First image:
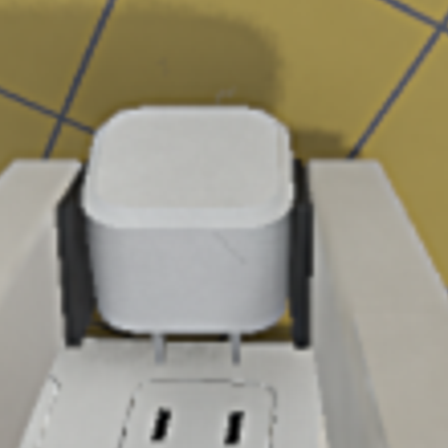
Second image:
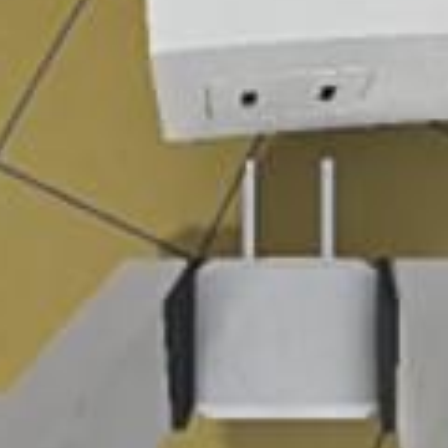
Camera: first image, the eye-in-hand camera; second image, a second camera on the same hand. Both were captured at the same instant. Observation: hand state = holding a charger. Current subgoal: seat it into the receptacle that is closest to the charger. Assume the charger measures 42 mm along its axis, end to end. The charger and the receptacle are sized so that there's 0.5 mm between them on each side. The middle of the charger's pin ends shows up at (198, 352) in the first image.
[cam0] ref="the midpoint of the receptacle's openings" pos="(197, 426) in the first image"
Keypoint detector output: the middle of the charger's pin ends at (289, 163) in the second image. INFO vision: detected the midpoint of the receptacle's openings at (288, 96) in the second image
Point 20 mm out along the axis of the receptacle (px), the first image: (177, 349)
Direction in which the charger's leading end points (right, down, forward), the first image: [0.00, 0.76, 0.65]
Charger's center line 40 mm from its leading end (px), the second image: (288, 403)
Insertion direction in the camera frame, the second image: [-0.12, -0.99, 0.09]
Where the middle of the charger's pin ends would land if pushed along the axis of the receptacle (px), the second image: (284, 114)
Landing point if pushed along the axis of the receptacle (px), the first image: (206, 385)
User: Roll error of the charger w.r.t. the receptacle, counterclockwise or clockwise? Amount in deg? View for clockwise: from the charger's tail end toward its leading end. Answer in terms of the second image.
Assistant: Counterclockwise, 8°
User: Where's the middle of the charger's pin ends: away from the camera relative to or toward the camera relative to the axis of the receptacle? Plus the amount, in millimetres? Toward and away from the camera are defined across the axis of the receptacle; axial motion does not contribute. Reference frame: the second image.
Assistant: Away, 9.2 mm
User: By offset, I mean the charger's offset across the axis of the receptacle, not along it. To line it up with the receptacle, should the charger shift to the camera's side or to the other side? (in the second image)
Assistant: the camera's side
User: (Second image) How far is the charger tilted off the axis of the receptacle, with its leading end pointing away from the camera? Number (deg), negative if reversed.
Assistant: +1
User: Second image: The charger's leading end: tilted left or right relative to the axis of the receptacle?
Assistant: Right
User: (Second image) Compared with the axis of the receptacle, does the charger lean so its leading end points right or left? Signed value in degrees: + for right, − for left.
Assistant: +7
